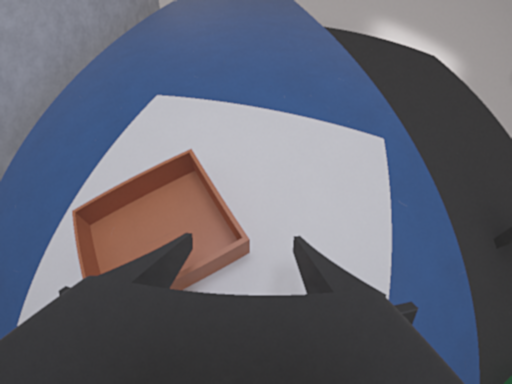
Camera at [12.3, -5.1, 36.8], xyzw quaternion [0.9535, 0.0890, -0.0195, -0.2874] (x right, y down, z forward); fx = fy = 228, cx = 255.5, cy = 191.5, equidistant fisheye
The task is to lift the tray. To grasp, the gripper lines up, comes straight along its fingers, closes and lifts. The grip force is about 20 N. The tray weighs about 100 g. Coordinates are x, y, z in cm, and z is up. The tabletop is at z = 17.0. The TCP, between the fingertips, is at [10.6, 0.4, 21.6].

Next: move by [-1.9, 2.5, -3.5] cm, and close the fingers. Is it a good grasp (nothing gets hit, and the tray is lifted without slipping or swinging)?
No.
